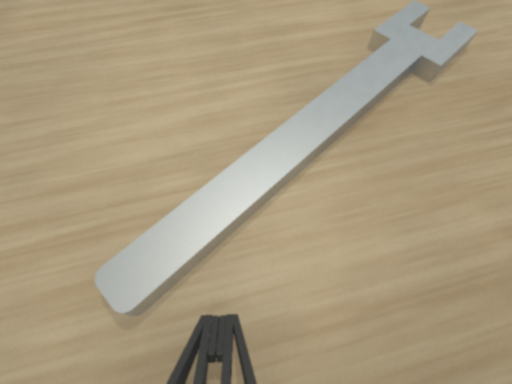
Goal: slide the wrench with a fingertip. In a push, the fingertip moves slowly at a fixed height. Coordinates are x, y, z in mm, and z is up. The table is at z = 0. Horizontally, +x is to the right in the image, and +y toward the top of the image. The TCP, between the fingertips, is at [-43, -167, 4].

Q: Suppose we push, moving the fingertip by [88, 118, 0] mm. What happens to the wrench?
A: It slides along with almost no turn.
